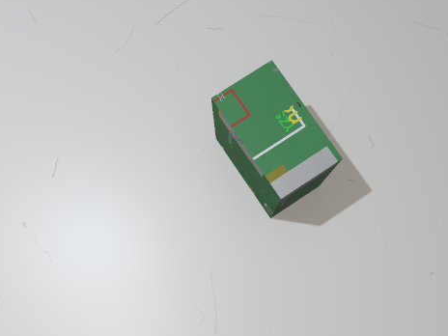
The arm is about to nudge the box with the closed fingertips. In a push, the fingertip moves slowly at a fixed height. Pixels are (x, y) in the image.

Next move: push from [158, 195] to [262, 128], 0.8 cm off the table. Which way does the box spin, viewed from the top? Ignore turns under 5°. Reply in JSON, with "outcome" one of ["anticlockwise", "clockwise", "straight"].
{"outcome": "clockwise"}
